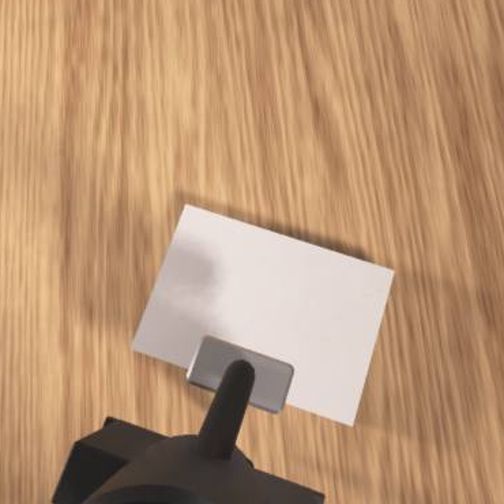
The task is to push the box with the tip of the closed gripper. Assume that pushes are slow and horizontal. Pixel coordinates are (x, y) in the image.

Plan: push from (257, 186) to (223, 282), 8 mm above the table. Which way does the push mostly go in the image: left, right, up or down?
down

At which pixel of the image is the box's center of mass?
(264, 311)

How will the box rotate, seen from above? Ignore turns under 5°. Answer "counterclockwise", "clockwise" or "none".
counterclockwise
